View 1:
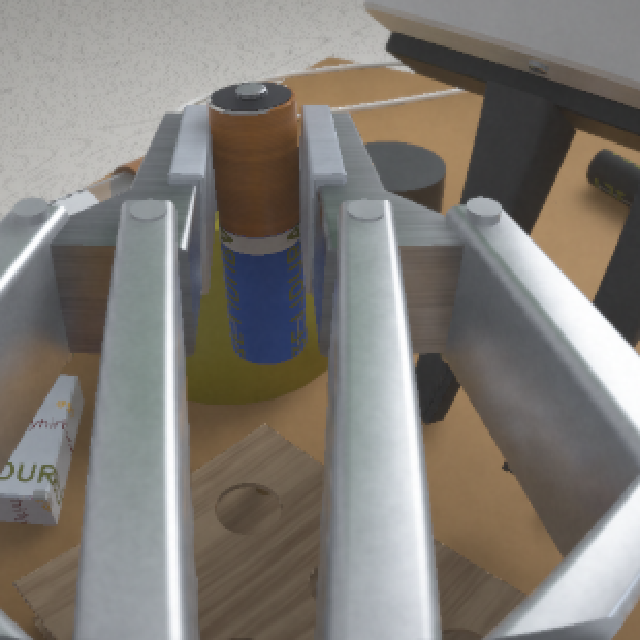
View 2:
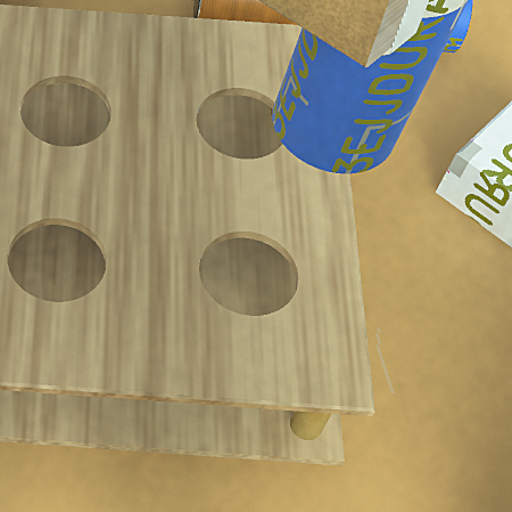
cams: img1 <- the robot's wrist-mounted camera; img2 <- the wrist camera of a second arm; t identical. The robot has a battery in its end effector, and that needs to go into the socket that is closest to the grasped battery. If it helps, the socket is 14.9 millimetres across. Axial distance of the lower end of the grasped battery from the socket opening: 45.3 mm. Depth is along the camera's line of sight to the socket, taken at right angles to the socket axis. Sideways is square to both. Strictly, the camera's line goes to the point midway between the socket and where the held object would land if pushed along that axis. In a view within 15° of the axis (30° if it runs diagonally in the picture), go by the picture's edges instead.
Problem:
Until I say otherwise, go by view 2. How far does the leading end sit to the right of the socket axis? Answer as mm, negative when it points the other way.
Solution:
3.7
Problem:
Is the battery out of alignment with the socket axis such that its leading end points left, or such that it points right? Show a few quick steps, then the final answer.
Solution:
Leading end at (333, 126)
10 mm back along its center line: (358, 67)
If it were straight, that would be at (355, 68)
The difference has a component of 2.9 px right
At about 9.43 px/mm, that's 2.9 / 9.43 = 0.3 mm
Its tail end leans asin(0.3 / 10) = 2° that way, so its leading end points left
Answer: Left
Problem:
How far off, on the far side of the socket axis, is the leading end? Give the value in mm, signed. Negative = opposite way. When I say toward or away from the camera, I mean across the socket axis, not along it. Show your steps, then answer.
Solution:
View 2: leading end at (333, 126), socket at (248, 272)
View 1: leading end at (269, 341), socket at (248, 508)
Let g be the gap along the axis, d the offset away from view 2's camera, and s the offset to the right in view 2
s ≈ 3.7 mm
In view 2 it looks 19.0 mm out along the axis: 0.56 g + 0.83 d - 0.01 s = 19.0
In view 1 it looks 31.7 mm out along the axis: 0.59 g - 0.3 d + 0.75 s = 31.7
Solving: g = 45.2 mm, d = -7.6 mm
Answer: -7.6
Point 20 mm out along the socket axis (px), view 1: (245, 452)
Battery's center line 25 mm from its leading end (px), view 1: (261, 230)
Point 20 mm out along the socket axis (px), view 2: (275, 194)
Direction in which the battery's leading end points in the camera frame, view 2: [-0.07, 0.56, 0.82]
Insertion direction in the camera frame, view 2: [-0.03, 0.55, 0.83]
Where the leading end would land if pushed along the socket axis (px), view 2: (258, 321)
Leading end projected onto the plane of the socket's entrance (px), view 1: (271, 485)
